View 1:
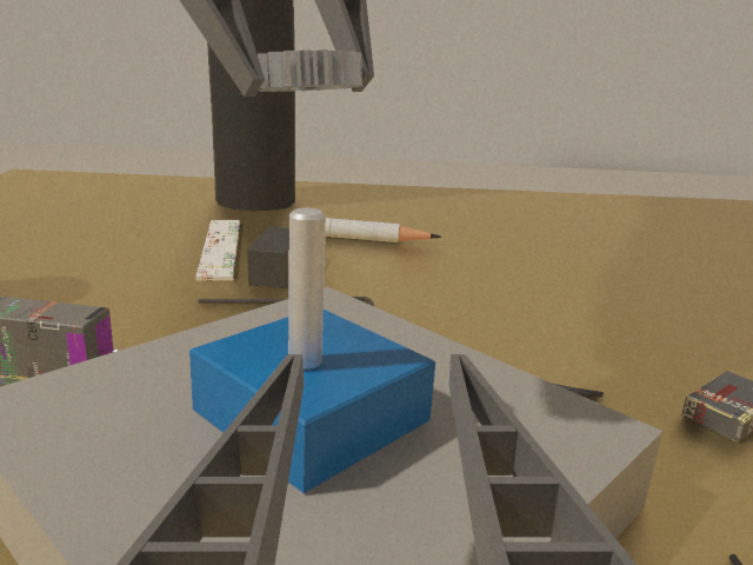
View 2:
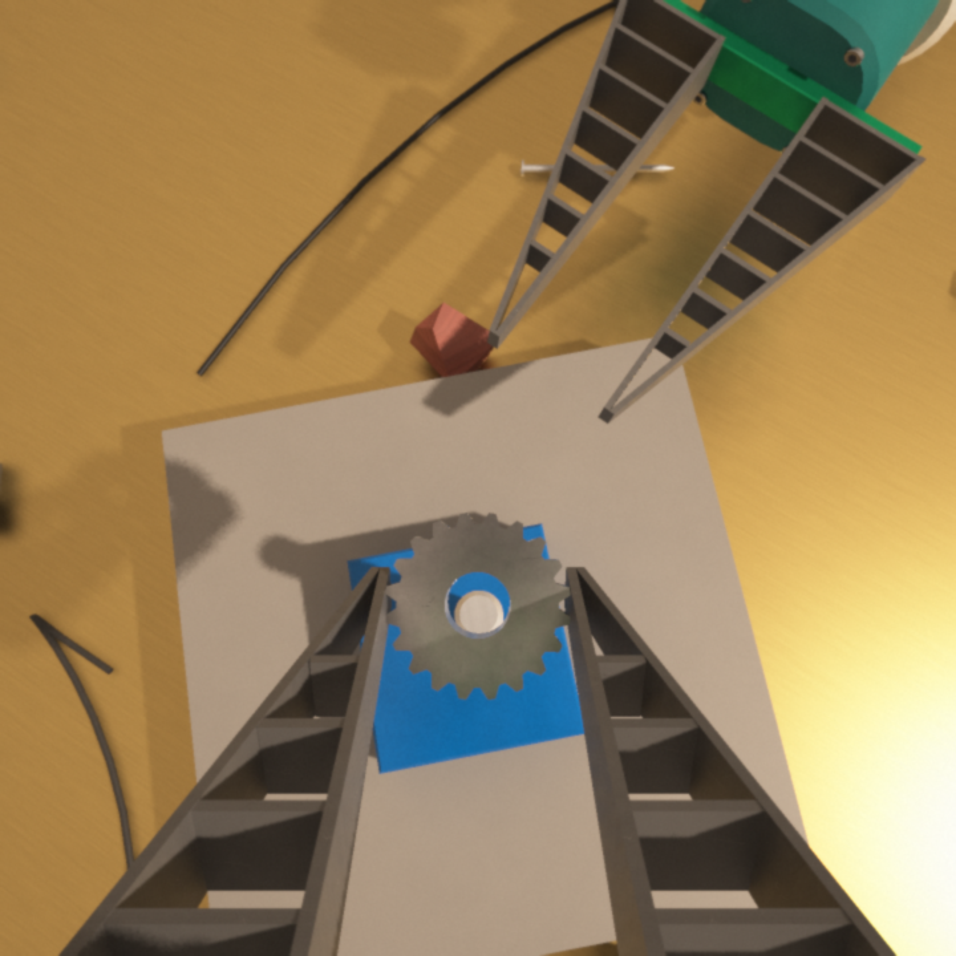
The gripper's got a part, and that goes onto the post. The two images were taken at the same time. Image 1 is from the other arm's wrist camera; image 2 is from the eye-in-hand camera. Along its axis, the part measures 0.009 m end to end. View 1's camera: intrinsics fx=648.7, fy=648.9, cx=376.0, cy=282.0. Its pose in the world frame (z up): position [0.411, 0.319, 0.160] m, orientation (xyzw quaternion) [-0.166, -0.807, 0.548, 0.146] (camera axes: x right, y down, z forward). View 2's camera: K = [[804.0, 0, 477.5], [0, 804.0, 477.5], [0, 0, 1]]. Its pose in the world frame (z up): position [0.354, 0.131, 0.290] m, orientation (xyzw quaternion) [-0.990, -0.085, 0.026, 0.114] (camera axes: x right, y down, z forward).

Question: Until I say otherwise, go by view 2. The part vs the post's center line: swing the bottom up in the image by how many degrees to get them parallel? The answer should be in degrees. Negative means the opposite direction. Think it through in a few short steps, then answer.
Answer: Bottom at (478, 601)
10 mm back along its center line: (477, 606)
If it were straight, that would be at (476, 596)
The difference has a component of 9.1 px down in the image
At about 6.06 px/mm, that's 9.1 / 6.06 = 1.5 mm
Its top leans asin(1.5 / 10) = 9° that way, so its bottom points up in the image
Answer: -9
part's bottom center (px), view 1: (306, 88)
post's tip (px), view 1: (307, 211)
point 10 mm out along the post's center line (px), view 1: (308, 178)
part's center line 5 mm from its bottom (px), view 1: (305, 69)
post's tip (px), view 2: (478, 614)
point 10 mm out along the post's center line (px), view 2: (477, 611)
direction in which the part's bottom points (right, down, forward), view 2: [0.02, 0.08, 1.00]
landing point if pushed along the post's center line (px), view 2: (483, 614)
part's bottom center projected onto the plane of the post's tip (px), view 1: (304, 211)
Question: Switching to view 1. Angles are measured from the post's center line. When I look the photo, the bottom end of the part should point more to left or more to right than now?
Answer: left
